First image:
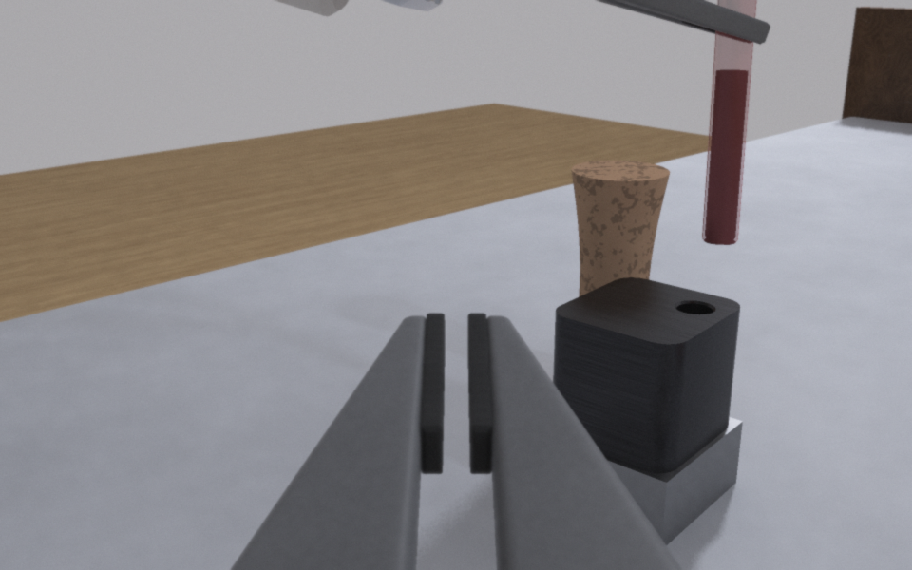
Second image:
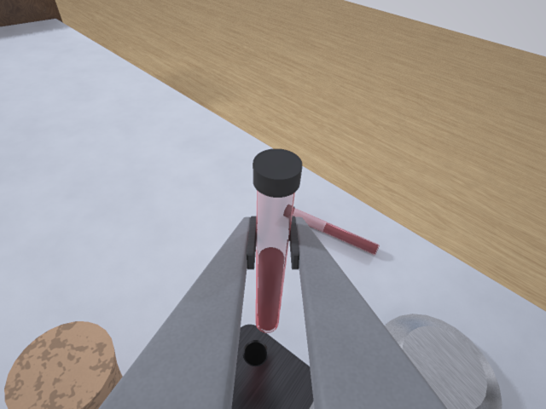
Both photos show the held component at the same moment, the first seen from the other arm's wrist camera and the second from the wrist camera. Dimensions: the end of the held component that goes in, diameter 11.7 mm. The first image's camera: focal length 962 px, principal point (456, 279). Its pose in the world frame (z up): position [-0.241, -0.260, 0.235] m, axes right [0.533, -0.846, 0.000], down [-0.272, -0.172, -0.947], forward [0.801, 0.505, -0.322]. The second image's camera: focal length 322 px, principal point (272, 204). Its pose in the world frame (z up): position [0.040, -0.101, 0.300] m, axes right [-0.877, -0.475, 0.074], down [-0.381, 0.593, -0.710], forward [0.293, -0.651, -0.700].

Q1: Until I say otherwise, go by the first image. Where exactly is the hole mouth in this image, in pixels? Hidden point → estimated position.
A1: (694, 307)
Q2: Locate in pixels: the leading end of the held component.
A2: (719, 241)
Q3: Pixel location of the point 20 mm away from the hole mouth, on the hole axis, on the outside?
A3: (699, 252)
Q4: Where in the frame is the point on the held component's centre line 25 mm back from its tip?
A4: (725, 167)
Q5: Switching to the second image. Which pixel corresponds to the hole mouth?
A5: (255, 352)
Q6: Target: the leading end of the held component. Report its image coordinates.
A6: (267, 322)
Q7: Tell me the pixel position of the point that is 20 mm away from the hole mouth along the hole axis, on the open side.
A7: (257, 337)
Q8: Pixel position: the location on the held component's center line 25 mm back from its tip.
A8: (268, 297)
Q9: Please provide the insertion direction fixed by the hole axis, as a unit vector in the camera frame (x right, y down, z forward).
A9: [-0.07, 0.71, 0.70]
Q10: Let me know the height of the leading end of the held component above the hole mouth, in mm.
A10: 26
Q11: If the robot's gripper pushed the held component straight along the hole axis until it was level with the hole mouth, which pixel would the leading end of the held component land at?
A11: (264, 343)
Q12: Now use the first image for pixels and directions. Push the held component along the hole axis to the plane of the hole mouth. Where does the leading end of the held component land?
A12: (713, 312)
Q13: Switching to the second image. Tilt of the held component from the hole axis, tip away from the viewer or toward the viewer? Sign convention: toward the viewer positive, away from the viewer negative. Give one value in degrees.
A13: -0.8
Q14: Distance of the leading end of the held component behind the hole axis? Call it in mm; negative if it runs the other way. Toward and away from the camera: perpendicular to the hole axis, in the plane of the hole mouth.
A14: 6
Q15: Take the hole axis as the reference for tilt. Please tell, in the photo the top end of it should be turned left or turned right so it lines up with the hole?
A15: right
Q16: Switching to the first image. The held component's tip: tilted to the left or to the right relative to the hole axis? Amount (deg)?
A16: 1.0° right
